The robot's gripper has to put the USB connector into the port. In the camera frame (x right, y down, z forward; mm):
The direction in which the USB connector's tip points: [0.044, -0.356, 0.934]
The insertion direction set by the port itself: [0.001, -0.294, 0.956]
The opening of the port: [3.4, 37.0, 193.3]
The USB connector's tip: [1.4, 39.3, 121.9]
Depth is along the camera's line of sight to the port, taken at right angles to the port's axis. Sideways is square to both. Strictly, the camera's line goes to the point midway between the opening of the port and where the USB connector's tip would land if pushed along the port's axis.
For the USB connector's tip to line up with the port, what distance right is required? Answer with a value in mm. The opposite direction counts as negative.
1.4
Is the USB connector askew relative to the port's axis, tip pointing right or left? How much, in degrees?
3 deg right
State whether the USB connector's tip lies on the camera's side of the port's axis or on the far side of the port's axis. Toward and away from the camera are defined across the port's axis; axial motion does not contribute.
camera's side
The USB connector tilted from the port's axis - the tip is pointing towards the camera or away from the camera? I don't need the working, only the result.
towards
